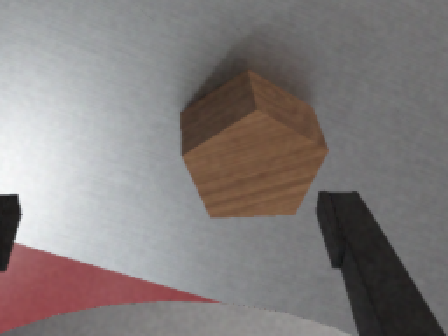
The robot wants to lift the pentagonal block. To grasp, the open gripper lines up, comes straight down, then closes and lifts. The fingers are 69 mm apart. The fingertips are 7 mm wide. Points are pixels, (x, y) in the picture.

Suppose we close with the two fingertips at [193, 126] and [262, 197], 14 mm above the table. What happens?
A finger hits the pentagonal block on the way in.
